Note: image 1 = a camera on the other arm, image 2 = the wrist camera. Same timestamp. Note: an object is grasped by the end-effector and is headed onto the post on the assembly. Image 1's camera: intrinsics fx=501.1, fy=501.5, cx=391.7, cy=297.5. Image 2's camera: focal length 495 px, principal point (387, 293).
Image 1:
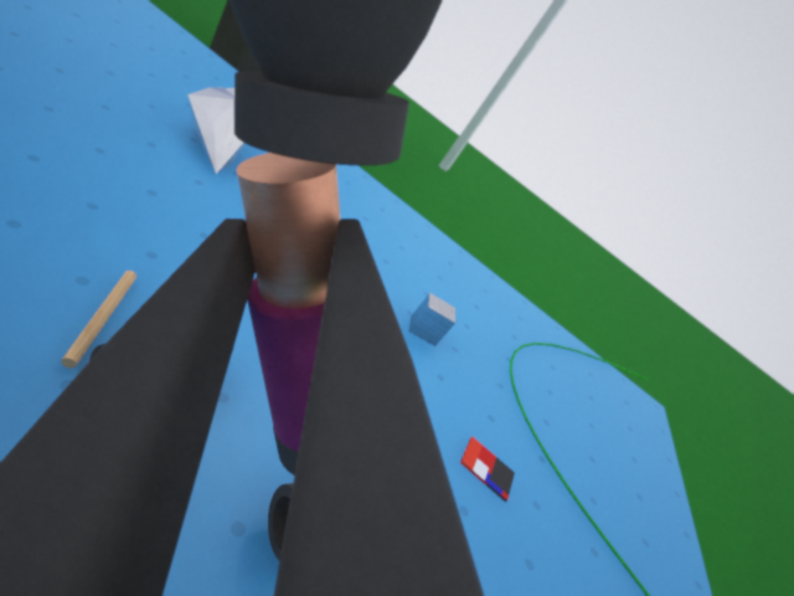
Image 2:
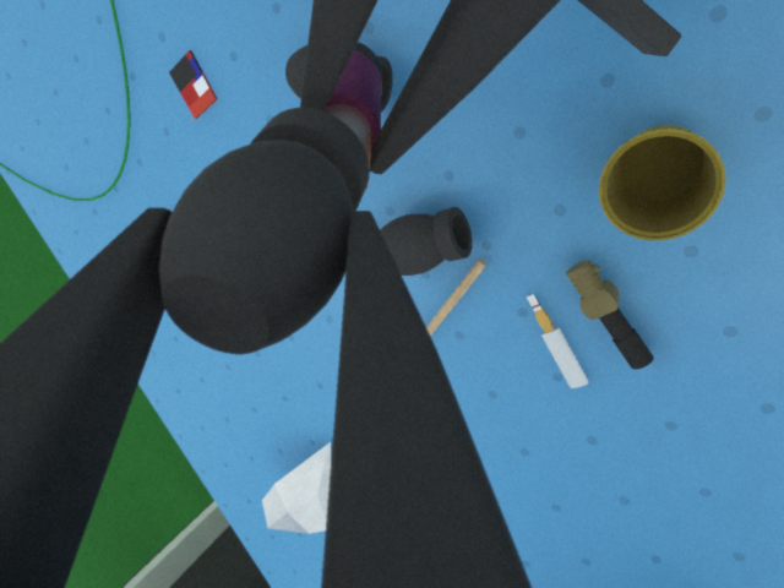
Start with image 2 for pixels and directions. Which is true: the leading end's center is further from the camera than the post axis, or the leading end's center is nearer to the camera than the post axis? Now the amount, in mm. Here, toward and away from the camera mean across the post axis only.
nearer, 4.9 mm

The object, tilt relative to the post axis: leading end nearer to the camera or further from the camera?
nearer

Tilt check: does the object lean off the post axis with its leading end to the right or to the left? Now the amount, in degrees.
right, 11°

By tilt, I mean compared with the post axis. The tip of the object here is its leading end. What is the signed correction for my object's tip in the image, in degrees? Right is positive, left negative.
-11°
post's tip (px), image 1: (287, 165)
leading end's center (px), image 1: (319, 143)
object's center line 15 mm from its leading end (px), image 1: (329, 39)
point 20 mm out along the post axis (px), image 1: (269, 33)
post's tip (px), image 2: (334, 176)
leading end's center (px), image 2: (314, 163)
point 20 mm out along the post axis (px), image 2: (327, 224)
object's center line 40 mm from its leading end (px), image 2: (242, 276)
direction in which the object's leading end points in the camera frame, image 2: [0.20, -0.67, 0.71]
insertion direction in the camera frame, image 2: [0.00, -0.68, 0.73]
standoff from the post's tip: 4.5 mm
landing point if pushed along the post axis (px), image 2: (316, 153)
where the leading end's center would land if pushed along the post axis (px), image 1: (321, 171)
